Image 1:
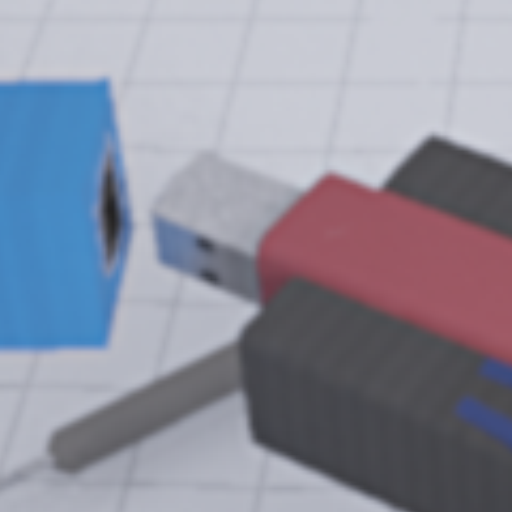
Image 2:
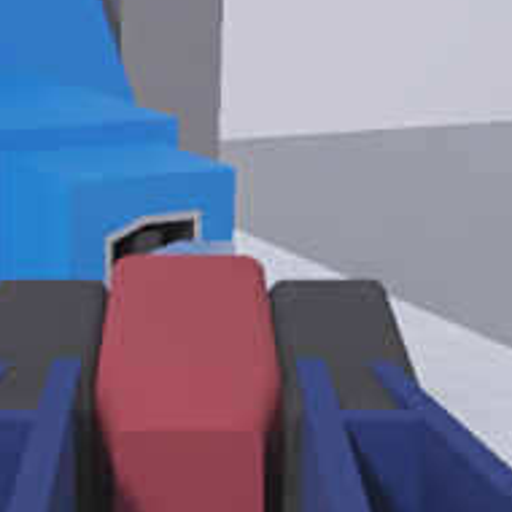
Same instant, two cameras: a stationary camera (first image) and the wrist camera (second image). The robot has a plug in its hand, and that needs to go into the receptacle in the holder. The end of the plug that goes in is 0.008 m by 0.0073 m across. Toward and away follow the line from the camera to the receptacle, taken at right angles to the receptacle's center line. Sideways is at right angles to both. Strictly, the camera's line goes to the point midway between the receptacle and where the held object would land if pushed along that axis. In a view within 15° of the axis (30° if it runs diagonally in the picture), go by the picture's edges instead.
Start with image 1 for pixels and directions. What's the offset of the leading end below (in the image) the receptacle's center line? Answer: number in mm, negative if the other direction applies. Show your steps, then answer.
Leading end at (178, 210), receptacle at (109, 212)
Gap along the axis ≈ 5.8 mm
Pushed straight in, it lands at (109, 212)
Its miss has a component of 0.0 px down in the image
Scale that way ≈ 12.25 px/mm
Offset = 0.0 / 12.25 = 0.0 mm
So: 0.0

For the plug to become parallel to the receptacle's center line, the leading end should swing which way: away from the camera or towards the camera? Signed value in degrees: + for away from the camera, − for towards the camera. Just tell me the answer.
-23

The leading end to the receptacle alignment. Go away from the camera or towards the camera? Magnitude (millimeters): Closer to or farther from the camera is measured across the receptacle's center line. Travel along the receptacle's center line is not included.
Towards, 0.1 mm
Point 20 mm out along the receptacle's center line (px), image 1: (350, 207)
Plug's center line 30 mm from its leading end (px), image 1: (489, 340)
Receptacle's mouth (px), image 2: (152, 272)
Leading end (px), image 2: (188, 288)
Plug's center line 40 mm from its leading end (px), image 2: (188, 483)
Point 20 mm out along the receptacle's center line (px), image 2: (287, 333)
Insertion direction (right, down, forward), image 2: [-0.51, -0.25, 0.83]
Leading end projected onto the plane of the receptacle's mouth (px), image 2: (152, 272)
